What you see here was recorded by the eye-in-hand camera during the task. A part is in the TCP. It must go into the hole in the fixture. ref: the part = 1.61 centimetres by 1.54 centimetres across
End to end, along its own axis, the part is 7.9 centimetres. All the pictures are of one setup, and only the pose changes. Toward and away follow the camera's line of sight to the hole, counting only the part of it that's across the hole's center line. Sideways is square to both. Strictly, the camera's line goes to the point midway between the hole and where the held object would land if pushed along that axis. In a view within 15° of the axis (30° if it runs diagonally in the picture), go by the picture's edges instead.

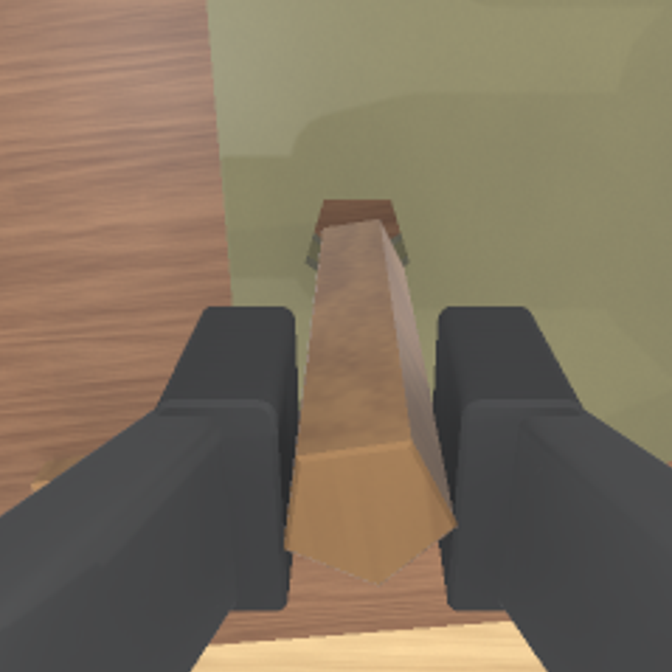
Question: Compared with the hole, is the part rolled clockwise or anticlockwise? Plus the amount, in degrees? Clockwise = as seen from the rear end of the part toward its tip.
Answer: 9° anticlockwise
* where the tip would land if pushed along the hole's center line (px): (357, 259)

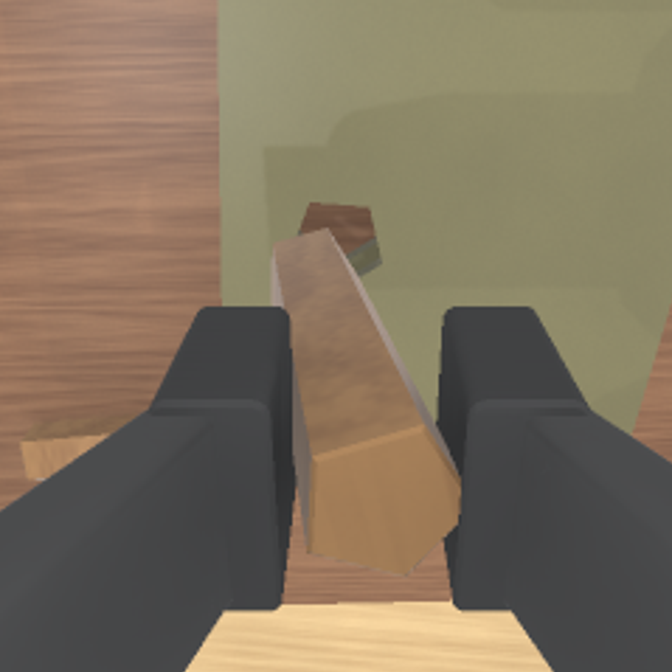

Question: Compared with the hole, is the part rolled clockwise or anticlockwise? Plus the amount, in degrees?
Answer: 18° anticlockwise
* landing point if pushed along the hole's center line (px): (314, 243)

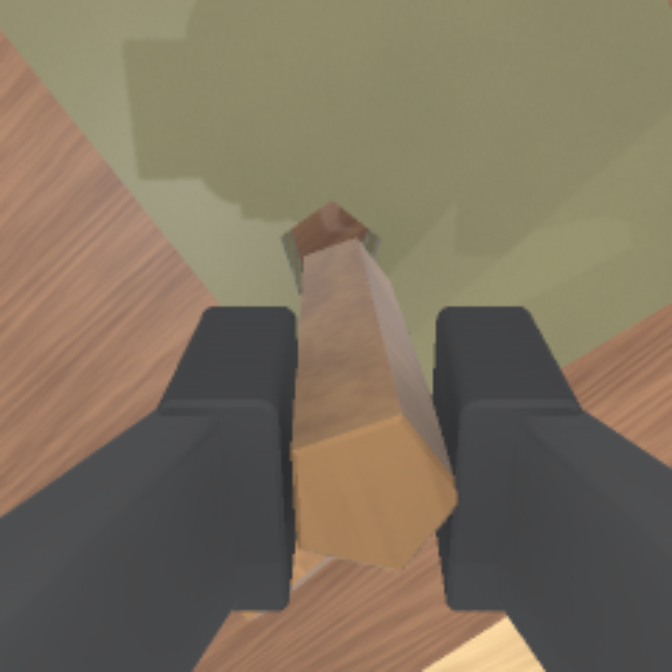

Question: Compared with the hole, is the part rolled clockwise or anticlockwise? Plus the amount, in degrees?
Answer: 15° clockwise
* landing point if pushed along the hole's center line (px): (341, 269)

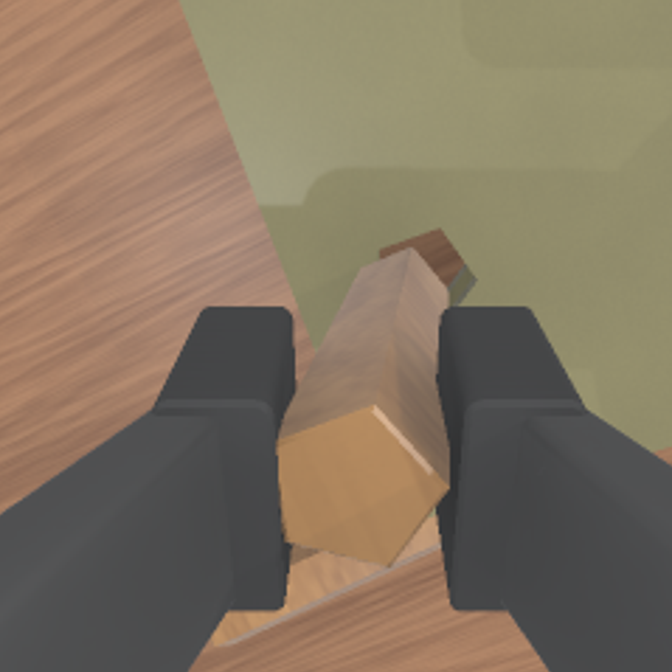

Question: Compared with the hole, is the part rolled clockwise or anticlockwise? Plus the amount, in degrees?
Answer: 4° anticlockwise
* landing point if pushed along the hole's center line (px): (400, 291)

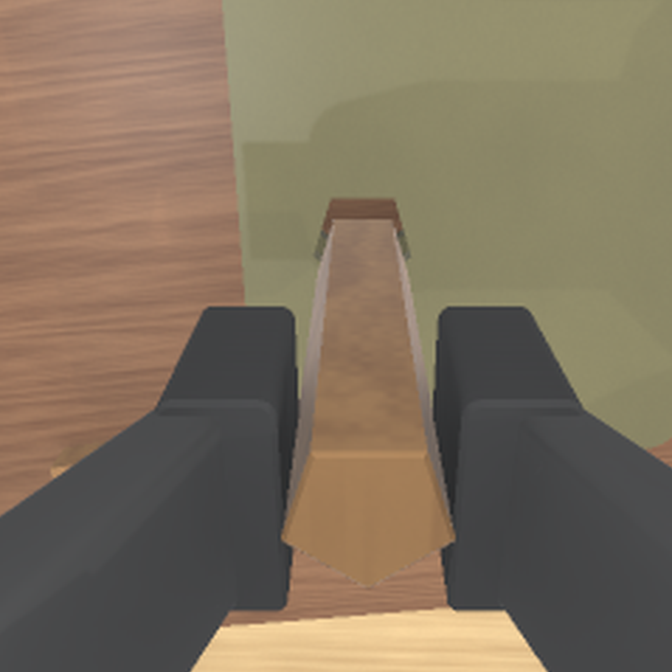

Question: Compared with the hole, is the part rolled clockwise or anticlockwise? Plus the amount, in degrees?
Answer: 0°
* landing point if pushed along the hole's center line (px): (362, 241)

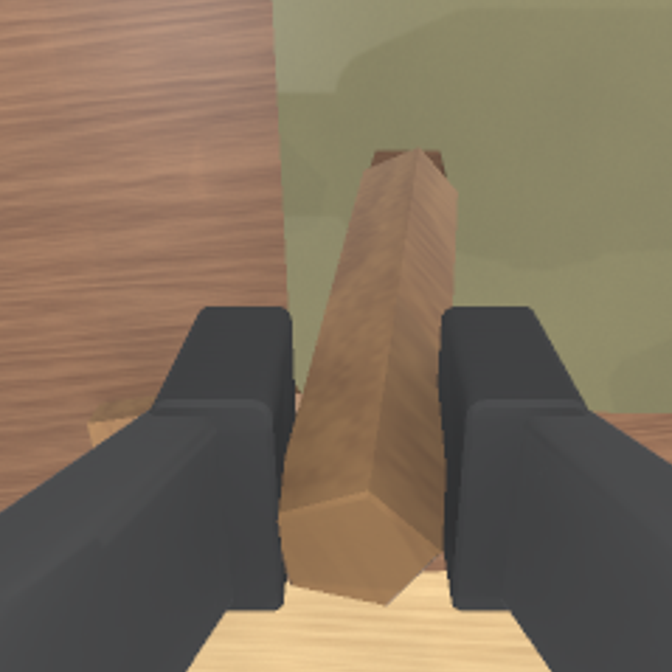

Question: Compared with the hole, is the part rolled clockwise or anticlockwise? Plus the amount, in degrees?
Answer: 25° anticlockwise
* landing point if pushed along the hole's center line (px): (405, 175)

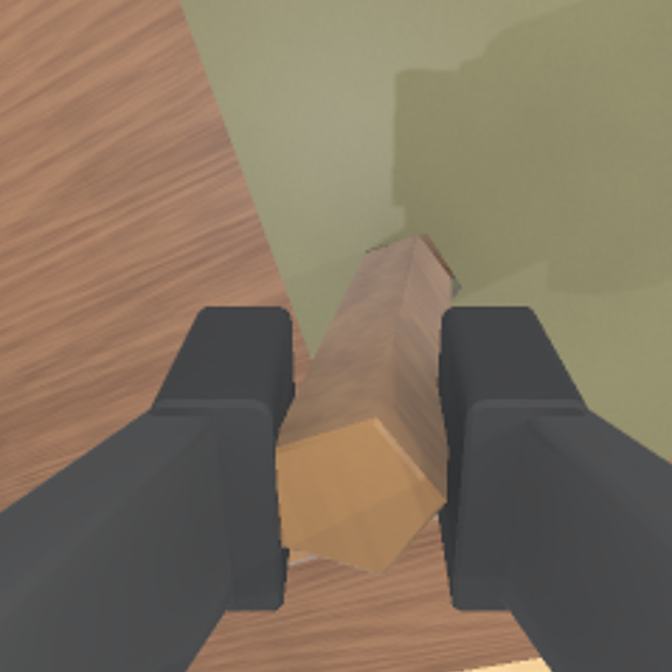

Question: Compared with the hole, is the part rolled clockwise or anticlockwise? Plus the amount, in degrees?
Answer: 3° anticlockwise
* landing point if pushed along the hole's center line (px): (406, 275)
